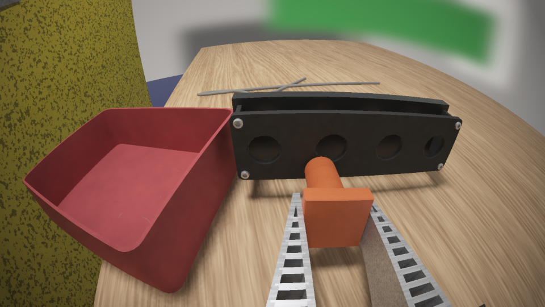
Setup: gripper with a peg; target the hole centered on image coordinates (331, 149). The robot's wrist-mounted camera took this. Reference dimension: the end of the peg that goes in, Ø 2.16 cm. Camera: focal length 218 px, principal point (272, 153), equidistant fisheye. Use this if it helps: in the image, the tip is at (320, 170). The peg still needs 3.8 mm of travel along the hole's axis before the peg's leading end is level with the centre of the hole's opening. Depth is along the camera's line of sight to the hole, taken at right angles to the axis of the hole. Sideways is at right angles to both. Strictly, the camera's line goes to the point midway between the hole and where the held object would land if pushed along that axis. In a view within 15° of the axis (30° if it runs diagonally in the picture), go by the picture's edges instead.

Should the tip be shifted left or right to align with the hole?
Right

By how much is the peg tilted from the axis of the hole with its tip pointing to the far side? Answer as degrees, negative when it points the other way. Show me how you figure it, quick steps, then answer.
If it were straight, the peg would be seen about 42° from end-on
It's seen about 31° from end-on
Its tail end leans 42 - 31 = 11° to the near side, so its tip points to the far side
Final answer: 11

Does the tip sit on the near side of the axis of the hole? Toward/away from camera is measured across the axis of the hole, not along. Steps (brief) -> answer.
Tip at (320, 170), hole at (331, 149)
Gap along the axis ≈ 3.8 mm
Pushed straight in, it lands at (319, 167)
Its miss has a component of 13.4 px to the far side
Scale that way ≈ 1.11 px/mm
Offset = 13.4 / 1.11 = 12.1 mm
Final answer: No

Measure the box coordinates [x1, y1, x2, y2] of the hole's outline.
[315, 135, 347, 161]

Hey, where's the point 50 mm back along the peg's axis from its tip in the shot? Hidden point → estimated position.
(333, 219)

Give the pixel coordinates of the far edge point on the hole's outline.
(335, 160)

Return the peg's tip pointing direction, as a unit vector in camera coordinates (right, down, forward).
[0.05, -0.42, 0.90]

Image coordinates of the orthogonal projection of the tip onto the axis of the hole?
(332, 152)
